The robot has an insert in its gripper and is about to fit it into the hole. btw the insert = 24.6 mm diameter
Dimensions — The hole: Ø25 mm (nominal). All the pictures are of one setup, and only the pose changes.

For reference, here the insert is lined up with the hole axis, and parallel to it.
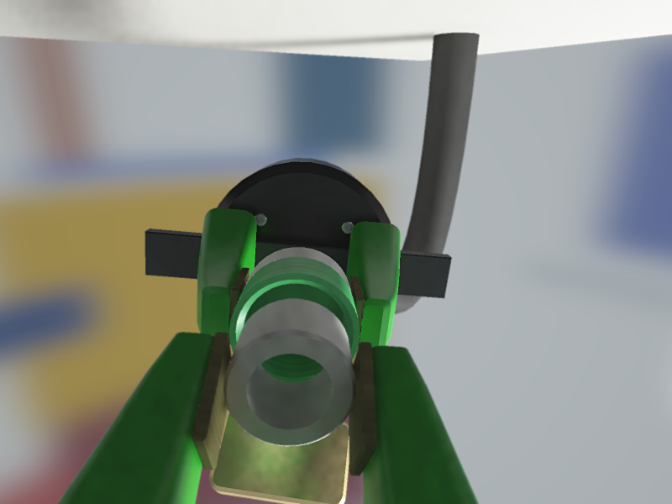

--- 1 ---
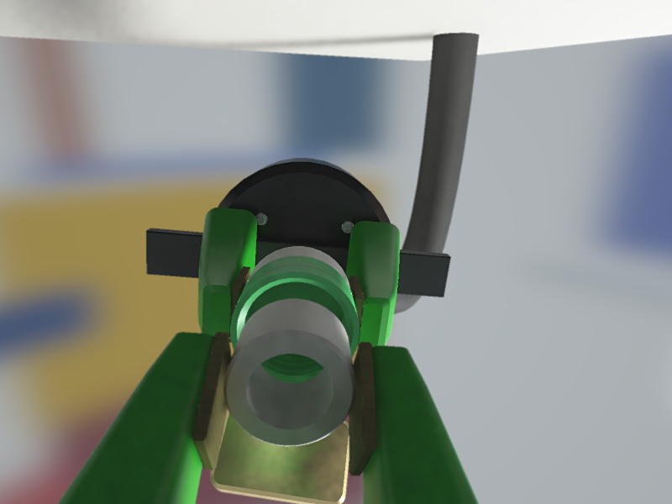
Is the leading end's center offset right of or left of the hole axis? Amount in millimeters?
0.0 mm
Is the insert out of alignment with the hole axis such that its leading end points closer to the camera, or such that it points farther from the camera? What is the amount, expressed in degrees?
0 degrees
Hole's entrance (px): (295, 333)
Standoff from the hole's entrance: 8.8 mm

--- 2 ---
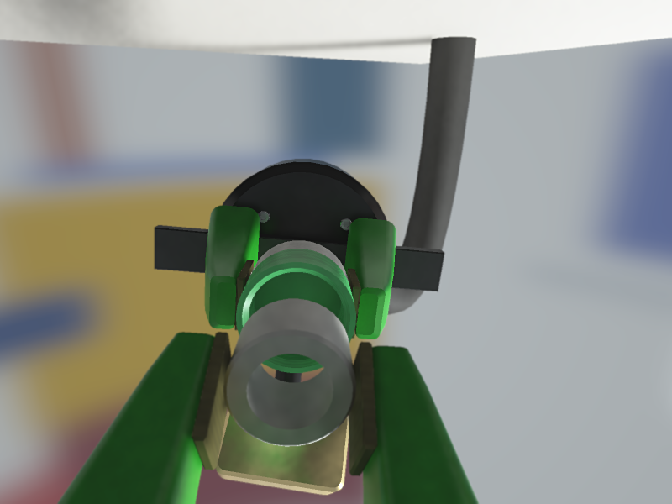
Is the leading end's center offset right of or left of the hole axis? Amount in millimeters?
0.0 mm
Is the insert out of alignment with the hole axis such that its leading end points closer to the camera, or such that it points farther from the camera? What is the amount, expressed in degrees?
0 degrees
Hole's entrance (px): (296, 319)
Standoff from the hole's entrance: 16.8 mm

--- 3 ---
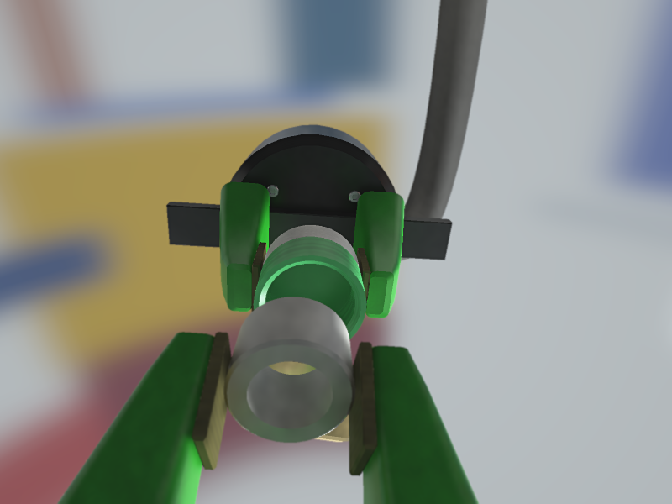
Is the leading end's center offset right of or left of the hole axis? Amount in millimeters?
3.5 mm left
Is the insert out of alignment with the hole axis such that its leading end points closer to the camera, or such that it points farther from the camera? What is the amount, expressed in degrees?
0 degrees
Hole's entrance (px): (310, 307)
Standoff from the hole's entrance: 23.1 mm

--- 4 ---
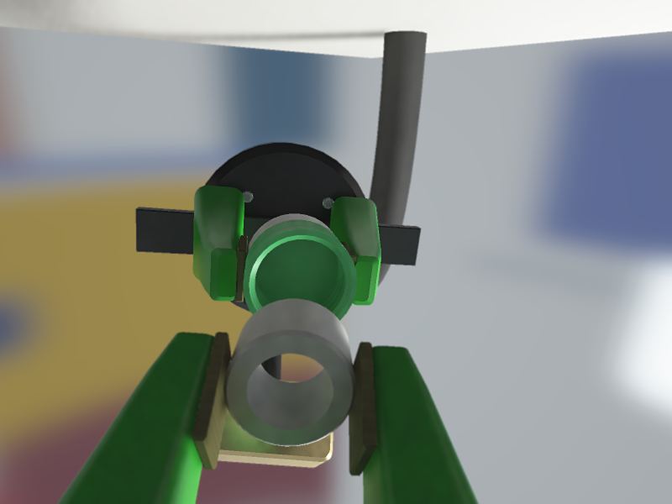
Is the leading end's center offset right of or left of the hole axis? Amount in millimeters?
5.2 mm left
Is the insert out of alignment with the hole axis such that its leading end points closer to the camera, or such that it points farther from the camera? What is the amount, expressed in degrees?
1 degree farther
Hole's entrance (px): (301, 285)
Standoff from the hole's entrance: 23.7 mm

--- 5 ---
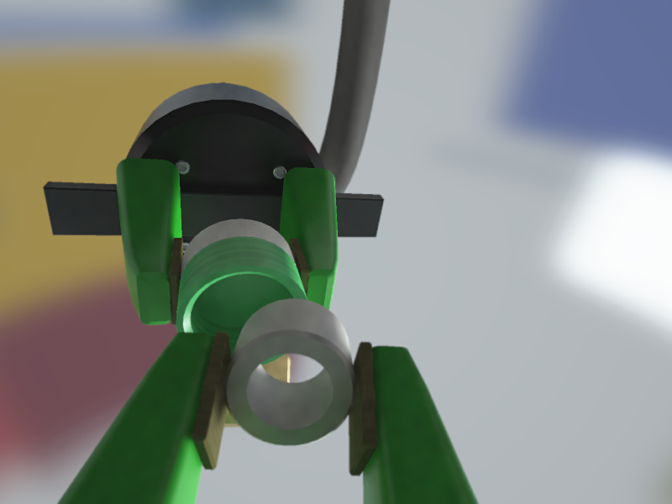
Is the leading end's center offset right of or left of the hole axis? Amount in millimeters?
9.5 mm right
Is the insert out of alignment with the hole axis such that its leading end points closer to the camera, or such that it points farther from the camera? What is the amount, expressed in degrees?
17 degrees farther
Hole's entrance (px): (245, 321)
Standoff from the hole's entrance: 12.0 mm

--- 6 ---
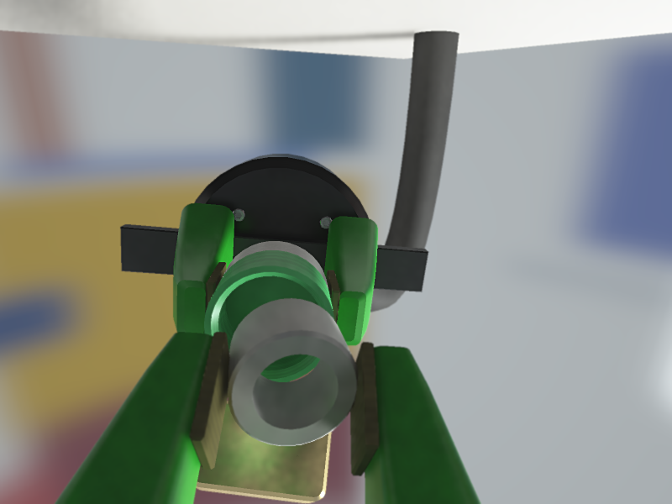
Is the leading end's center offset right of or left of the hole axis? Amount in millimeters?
4.2 mm right
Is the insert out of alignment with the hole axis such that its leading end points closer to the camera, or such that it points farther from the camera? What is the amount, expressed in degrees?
0 degrees
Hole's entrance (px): (270, 327)
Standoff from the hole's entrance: 9.4 mm

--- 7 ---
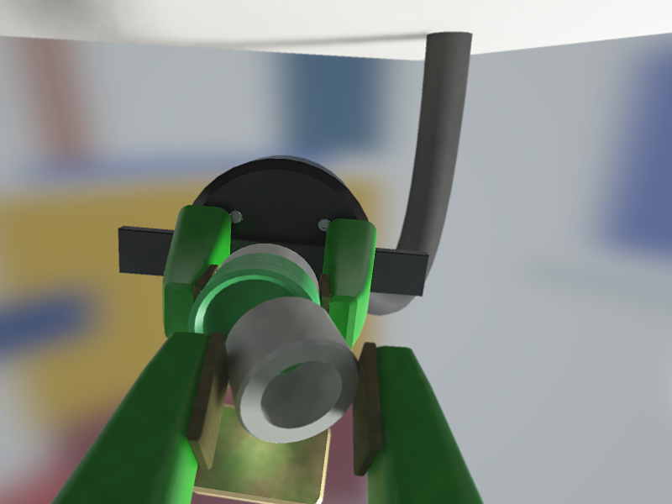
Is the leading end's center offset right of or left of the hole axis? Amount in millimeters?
6.4 mm right
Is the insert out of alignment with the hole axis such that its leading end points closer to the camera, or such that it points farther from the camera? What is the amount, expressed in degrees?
6 degrees closer
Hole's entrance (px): (255, 331)
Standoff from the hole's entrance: 7.2 mm
